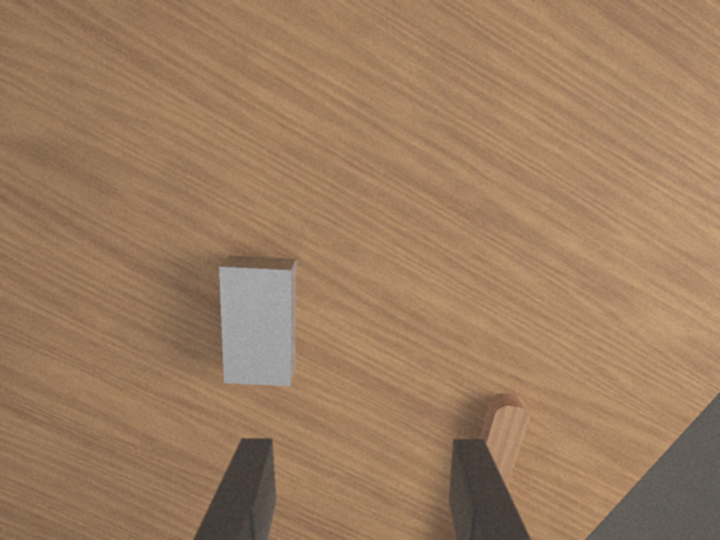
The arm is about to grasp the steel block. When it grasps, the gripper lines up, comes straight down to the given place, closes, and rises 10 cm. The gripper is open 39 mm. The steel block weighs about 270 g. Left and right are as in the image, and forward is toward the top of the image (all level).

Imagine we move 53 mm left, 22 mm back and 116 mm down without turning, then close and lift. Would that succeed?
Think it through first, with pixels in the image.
Open fingertips: (204, 333) and (289, 333)
Their height above the table: 25 mm
Way in: clear.
Between the pads: nothing. They close 7 mm short of it.
Answer: No

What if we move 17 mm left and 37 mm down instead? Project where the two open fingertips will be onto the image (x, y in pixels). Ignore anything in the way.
(236, 381) and (369, 381)

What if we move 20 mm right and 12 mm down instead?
(362, 435) and (522, 436)

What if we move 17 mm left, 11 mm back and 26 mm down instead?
(232, 436) and (372, 437)

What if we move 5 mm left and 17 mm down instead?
(265, 423) and (419, 424)

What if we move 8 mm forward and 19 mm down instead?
(286, 391) and (439, 391)

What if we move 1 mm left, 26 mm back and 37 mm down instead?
(297, 455) and (423, 455)
